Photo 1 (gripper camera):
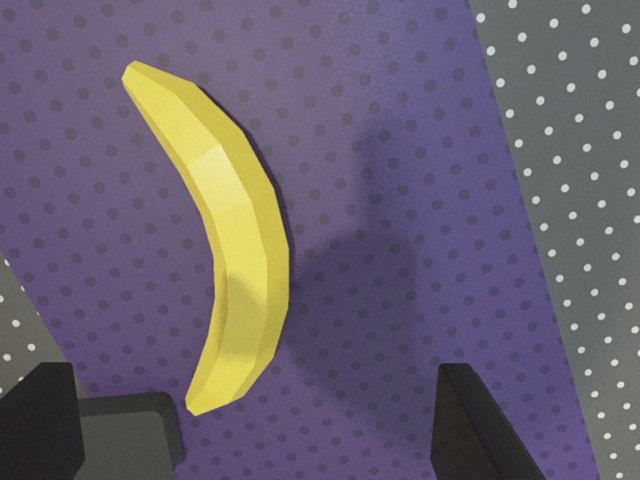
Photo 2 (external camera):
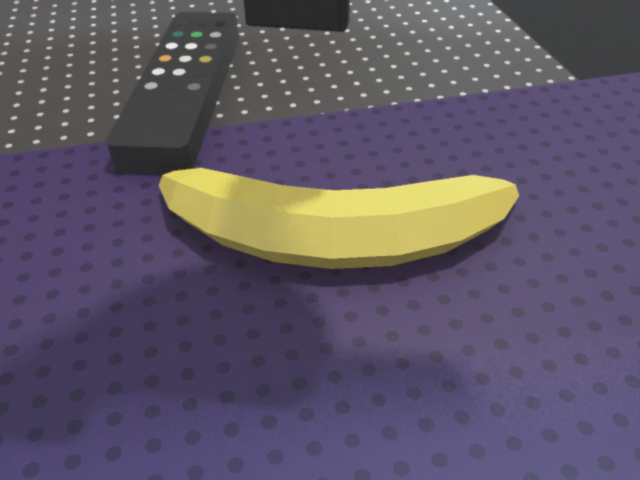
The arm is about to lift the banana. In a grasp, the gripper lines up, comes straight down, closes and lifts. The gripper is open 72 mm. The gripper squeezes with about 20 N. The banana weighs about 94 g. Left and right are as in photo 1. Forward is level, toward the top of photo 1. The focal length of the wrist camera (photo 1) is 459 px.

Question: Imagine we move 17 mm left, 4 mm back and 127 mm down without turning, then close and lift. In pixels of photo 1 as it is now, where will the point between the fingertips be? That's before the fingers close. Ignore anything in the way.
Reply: (252, 254)

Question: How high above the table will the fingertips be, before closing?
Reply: 2 mm

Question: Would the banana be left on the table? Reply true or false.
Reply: false

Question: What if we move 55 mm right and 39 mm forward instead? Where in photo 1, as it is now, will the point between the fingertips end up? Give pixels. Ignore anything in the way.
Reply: (548, 225)

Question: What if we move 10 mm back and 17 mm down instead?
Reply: (267, 404)
